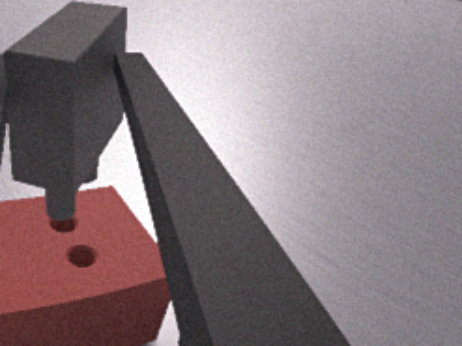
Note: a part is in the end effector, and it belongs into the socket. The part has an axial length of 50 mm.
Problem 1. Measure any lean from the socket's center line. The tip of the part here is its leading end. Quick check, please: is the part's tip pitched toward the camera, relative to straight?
No
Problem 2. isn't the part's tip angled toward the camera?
no
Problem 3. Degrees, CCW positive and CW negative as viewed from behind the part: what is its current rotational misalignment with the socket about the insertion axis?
-43°
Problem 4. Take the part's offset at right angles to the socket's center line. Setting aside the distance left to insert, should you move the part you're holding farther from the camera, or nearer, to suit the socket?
Farther
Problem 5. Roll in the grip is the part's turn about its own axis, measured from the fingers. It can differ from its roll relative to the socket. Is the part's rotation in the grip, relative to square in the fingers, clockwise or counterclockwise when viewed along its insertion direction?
Clockwise
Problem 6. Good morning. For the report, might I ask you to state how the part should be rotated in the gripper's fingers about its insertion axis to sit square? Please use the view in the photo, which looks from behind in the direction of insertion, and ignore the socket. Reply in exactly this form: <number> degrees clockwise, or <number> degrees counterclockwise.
25 degrees counterclockwise
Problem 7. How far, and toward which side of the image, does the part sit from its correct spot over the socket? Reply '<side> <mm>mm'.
left 1.6mm
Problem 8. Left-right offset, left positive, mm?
1.6 mm
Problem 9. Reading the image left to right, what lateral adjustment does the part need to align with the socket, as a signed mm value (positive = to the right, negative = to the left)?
+1.6 mm
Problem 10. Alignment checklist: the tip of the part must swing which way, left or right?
left
